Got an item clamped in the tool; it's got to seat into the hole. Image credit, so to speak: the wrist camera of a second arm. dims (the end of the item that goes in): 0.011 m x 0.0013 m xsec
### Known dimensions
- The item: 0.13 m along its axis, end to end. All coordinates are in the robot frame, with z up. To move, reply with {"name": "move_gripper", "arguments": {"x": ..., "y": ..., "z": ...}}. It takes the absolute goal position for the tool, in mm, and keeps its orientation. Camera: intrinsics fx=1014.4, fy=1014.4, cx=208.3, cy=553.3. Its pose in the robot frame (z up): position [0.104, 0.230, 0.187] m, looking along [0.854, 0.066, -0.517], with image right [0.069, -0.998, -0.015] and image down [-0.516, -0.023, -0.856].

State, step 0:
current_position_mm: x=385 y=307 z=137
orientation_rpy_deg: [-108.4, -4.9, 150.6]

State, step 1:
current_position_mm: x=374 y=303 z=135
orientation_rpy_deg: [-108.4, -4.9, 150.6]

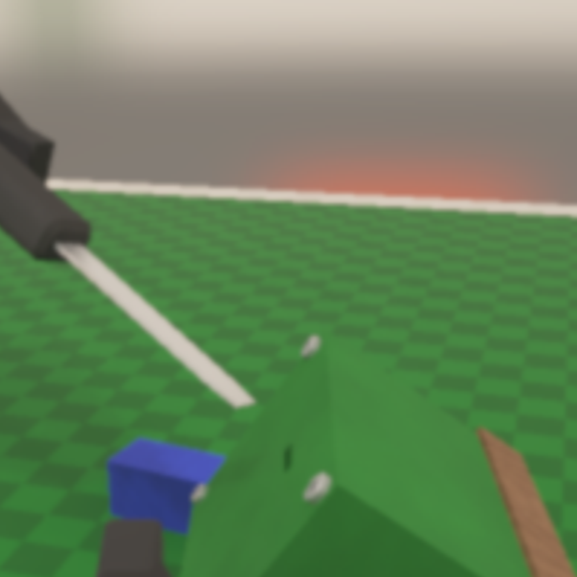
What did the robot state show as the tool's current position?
x=374 y=303 z=135
